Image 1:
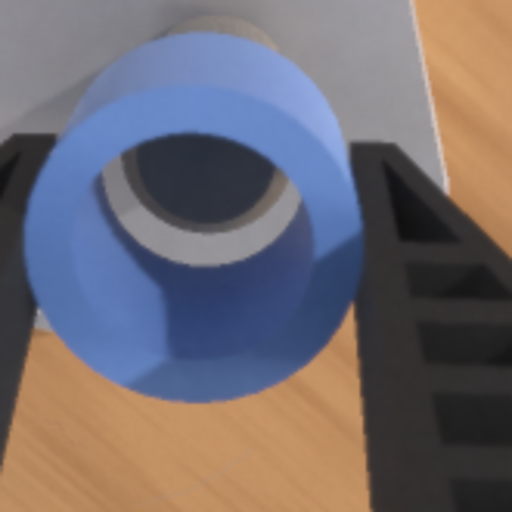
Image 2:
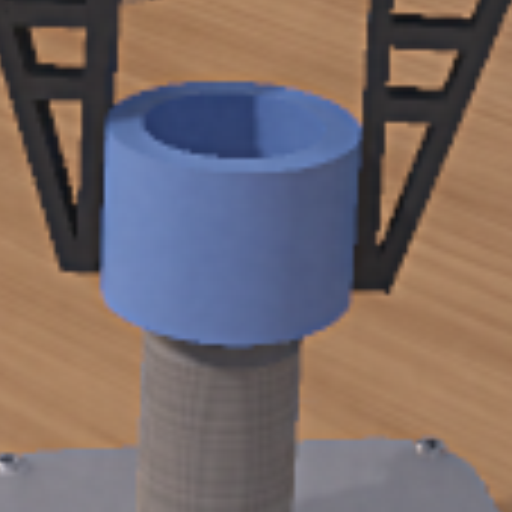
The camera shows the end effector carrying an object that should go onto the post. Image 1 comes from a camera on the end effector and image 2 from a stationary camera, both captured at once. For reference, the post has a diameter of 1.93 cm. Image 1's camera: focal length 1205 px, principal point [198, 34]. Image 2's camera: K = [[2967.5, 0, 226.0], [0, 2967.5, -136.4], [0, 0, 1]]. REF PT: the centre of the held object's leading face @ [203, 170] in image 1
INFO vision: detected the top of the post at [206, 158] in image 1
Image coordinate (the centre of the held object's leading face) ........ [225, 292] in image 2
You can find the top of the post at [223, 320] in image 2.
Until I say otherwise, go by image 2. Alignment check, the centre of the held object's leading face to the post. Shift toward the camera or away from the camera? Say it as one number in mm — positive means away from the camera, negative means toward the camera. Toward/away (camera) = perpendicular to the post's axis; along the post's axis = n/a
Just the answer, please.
-0.2
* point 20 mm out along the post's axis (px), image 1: [196, 226]
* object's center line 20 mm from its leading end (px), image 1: [193, 242]
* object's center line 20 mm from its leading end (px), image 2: [233, 137]
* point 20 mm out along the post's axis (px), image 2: [231, 165]
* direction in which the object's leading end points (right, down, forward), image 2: [-0.04, 0.96, 0.27]
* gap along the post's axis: 3.5 mm
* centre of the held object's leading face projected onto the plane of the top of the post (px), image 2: [224, 319]
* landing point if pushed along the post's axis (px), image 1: [205, 159]
